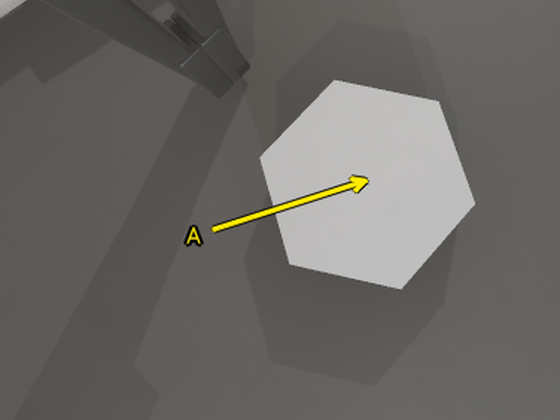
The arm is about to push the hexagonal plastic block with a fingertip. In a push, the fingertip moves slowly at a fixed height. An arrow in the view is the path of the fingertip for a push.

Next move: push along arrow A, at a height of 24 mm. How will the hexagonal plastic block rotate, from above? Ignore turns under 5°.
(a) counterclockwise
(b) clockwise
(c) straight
c
